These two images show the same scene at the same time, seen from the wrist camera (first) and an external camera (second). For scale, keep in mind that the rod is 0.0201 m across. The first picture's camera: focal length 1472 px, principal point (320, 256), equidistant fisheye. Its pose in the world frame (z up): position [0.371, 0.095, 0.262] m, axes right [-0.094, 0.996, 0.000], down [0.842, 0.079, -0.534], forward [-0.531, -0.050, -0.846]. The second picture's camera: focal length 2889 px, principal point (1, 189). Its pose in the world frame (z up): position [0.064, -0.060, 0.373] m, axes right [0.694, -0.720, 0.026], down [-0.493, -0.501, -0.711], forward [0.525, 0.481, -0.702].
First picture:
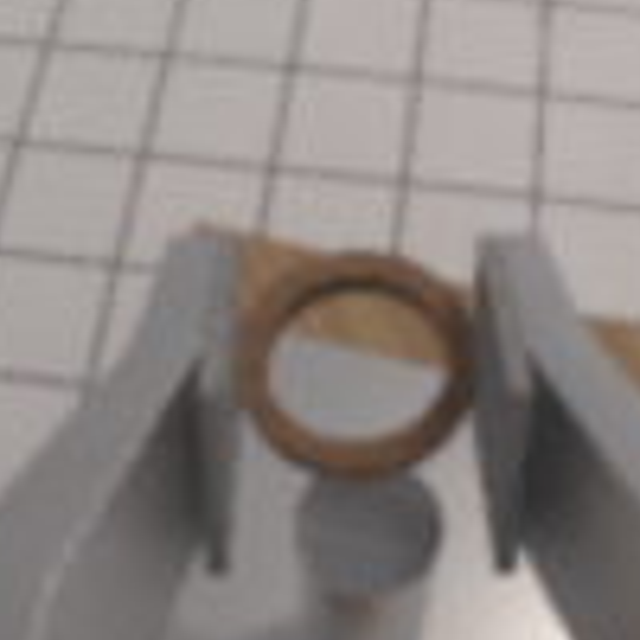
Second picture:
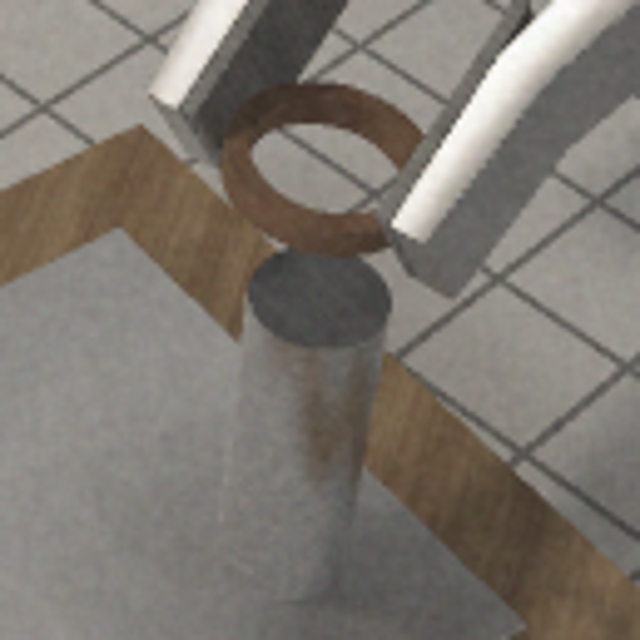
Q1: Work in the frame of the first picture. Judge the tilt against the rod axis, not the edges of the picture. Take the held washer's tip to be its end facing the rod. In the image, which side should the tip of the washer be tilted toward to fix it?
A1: Left
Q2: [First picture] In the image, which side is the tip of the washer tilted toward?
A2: Right
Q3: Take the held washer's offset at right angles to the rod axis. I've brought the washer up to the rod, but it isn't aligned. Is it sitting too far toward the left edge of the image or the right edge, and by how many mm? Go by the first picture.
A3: The left edge, 2.5 mm
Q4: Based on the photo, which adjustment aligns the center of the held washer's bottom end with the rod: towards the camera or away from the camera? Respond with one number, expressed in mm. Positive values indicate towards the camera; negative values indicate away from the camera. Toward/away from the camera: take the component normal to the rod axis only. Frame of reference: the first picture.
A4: 7.2
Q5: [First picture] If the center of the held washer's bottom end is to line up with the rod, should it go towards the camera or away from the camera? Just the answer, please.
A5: towards
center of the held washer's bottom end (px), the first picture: (358, 372)
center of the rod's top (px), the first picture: (368, 525)
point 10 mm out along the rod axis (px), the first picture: (371, 496)
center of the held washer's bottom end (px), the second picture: (323, 181)
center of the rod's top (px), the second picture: (319, 296)
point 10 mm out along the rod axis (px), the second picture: (327, 246)
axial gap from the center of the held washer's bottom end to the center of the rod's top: 29.4 mm
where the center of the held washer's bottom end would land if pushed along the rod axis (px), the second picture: (301, 333)
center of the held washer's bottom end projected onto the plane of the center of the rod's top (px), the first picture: (353, 474)
